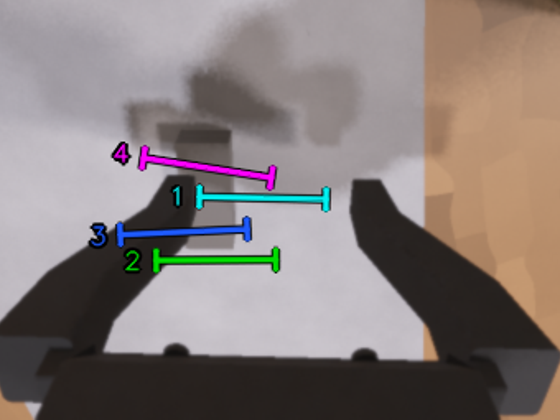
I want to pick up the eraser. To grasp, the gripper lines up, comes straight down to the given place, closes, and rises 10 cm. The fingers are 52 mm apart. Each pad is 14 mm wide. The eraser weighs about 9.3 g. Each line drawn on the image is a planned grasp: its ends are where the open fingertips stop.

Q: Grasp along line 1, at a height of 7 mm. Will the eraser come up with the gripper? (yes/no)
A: no
